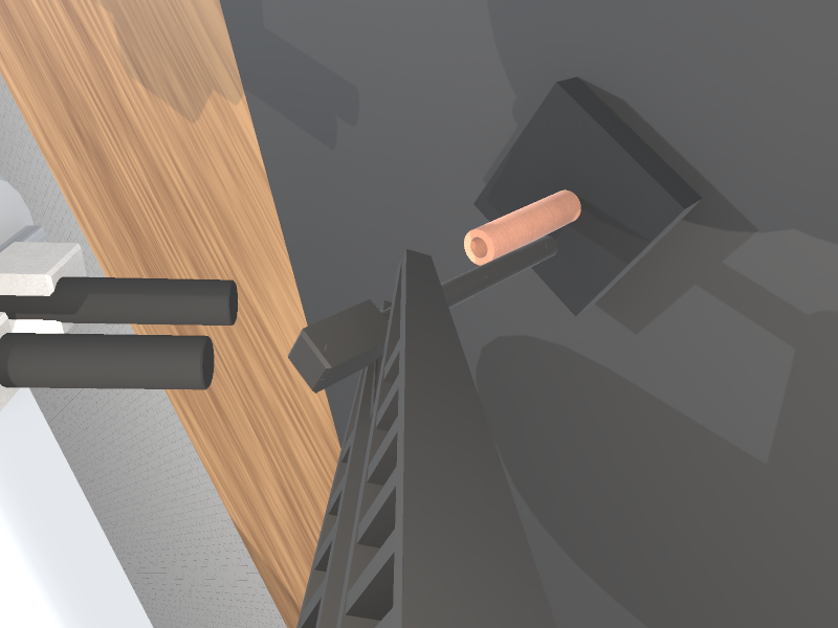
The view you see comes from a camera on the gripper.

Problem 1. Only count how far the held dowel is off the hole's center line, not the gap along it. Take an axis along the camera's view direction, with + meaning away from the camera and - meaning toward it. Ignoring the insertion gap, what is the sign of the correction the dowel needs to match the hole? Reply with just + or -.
+
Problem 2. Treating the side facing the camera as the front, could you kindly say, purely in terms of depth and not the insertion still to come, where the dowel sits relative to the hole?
In front of it
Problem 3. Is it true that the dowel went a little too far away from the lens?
No
